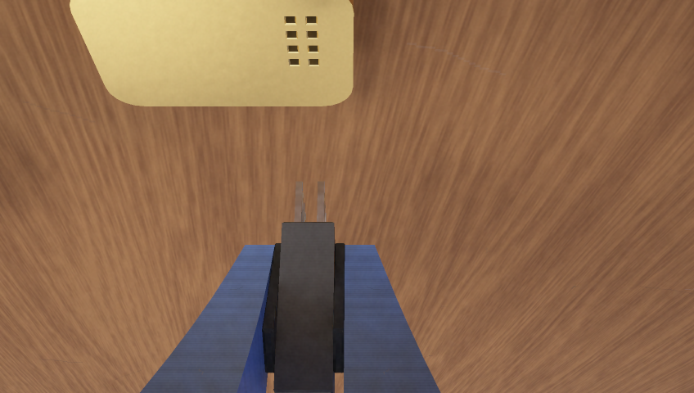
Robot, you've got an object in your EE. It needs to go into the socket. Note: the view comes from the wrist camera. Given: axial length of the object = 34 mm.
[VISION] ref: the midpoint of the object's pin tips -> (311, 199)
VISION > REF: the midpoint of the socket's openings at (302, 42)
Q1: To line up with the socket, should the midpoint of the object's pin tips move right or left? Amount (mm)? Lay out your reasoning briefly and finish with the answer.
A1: Leading end at (311, 199), socket at (302, 42)
Gap along the axis ≈ 24.7 mm
Pushed straight in, it lands at (314, 83)
Its miss has a component of 13.7 px right
Scale that way ≈ 5.63 px/mm
Offset = 13.7 / 5.63 = 2.4 mm
=> 2.4 mm left
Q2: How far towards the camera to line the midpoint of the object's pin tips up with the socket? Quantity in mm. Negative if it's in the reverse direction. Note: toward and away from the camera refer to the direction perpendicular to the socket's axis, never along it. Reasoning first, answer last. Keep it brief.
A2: Leading end at (311, 199), socket at (302, 42)
Gap along the axis ≈ 24.7 mm
Pushed straight in, it lands at (314, 83)
Its miss has a component of 40.0 px away from the camera
Scale that way ≈ 3.7 px/mm
Offset = 40.0 / 3.7 = 10.8 mm
=> 10.8
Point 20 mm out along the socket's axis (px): (298, 138)
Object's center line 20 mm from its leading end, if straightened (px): (308, 312)
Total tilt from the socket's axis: 0 deg
